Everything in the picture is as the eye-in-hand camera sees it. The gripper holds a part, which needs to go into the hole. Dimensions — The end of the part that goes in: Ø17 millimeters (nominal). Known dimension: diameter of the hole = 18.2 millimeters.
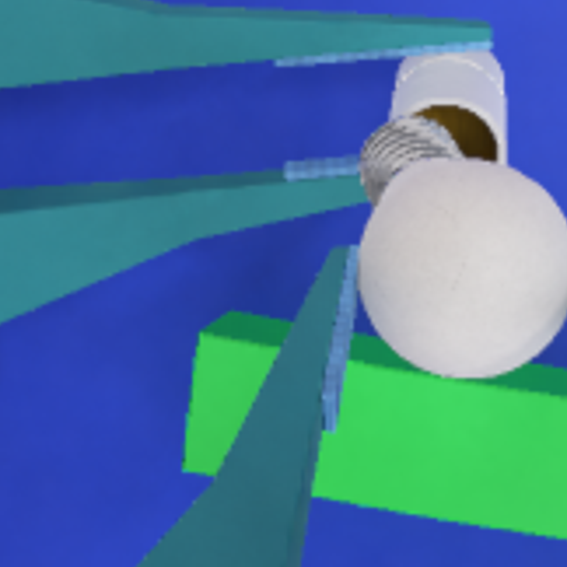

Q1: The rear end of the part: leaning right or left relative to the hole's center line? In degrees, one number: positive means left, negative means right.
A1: -17
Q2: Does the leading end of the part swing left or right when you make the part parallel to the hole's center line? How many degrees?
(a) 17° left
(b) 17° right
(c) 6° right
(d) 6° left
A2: b
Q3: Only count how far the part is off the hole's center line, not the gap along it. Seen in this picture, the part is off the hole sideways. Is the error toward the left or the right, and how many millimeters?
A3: Toward the left, 6.5 mm
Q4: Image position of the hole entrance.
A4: (445, 154)
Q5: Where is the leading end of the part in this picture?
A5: (405, 159)
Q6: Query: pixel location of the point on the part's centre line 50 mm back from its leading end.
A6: (496, 318)
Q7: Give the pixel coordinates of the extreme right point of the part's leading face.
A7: (449, 158)
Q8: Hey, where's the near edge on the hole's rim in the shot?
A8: (450, 104)
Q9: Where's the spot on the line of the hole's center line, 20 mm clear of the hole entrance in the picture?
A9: (441, 206)
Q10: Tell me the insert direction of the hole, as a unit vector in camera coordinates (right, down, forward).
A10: [-0.03, -0.40, 0.92]
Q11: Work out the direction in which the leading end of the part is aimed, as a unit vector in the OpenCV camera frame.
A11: [-0.32, -0.42, 0.85]
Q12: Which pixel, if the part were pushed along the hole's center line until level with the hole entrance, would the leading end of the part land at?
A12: (406, 153)
